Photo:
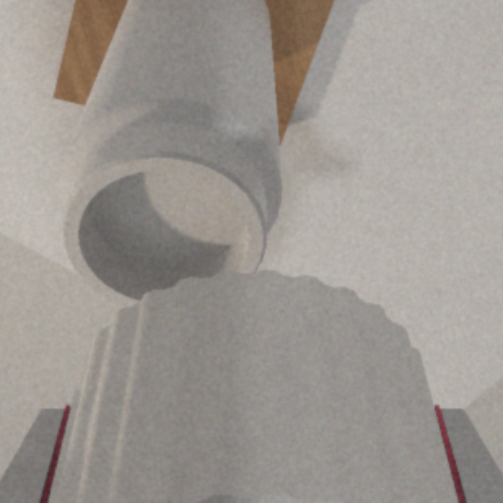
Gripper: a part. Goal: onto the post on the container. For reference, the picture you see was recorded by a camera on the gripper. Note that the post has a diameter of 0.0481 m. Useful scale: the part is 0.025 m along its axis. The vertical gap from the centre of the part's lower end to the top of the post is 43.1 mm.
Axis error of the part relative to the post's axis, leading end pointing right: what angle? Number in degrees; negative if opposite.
-0.2
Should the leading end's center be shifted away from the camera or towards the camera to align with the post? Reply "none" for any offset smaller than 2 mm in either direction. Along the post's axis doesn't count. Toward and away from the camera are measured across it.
away
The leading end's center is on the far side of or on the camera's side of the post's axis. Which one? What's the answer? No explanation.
camera's side
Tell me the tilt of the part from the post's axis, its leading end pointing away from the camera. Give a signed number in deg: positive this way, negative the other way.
-3.3
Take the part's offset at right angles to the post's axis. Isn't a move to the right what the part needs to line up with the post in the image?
No
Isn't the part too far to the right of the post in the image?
Yes
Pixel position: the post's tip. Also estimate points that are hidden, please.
(163, 240)
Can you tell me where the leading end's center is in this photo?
(252, 393)
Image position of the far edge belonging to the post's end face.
(159, 314)
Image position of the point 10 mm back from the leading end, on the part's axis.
(252, 471)
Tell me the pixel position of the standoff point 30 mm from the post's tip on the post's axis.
(142, 374)
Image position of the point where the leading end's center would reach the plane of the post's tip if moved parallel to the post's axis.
(250, 189)
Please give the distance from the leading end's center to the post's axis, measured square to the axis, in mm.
24.8
